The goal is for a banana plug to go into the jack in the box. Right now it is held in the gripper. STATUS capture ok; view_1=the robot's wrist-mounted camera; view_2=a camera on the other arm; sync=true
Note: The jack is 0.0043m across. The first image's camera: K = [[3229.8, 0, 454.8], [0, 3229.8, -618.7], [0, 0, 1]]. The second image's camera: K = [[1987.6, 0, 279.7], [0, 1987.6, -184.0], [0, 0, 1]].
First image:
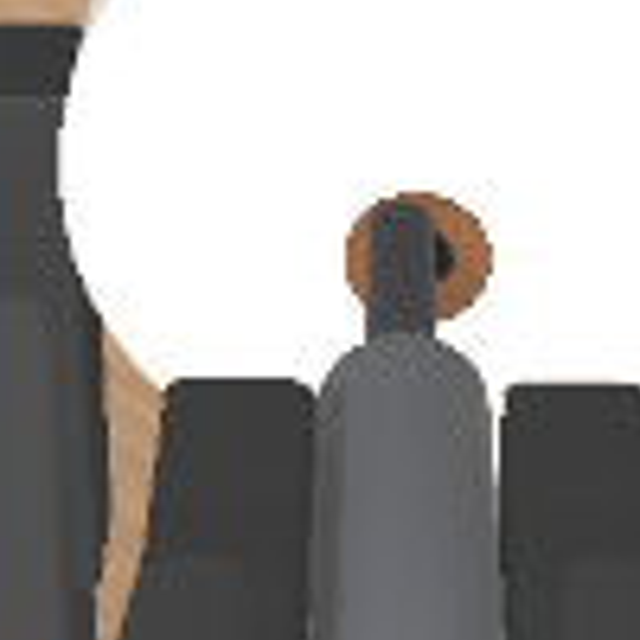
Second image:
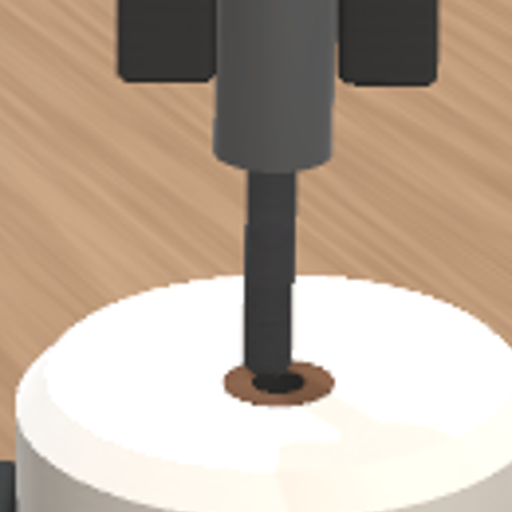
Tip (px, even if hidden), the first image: [400, 227]
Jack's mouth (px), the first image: [417, 258]
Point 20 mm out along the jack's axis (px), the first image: [411, 459]
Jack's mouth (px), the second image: [278, 382]
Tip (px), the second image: [266, 369]
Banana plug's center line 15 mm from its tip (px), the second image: [271, 189]
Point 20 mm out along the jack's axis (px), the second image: [278, 136]
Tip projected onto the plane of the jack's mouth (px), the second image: [266, 371]
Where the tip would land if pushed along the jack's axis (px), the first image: [400, 226]
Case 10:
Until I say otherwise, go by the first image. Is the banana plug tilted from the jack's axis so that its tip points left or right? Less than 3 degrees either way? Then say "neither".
neither
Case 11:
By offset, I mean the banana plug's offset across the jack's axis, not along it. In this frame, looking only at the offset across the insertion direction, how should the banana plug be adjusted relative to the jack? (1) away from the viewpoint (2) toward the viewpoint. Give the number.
1
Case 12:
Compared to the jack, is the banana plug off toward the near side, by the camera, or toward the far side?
Toward the near side, 2.1 mm.
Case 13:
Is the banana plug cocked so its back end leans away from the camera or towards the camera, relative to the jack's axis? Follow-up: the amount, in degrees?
1.2 degrees away
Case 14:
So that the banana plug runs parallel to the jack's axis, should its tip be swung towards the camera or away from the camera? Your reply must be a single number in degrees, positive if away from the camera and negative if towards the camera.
1.2
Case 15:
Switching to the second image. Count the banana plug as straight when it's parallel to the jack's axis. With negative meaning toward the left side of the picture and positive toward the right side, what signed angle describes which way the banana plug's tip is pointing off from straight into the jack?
-1.5°
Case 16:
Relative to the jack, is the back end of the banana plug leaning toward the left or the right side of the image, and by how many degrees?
Toward the right side, 1.5 degrees
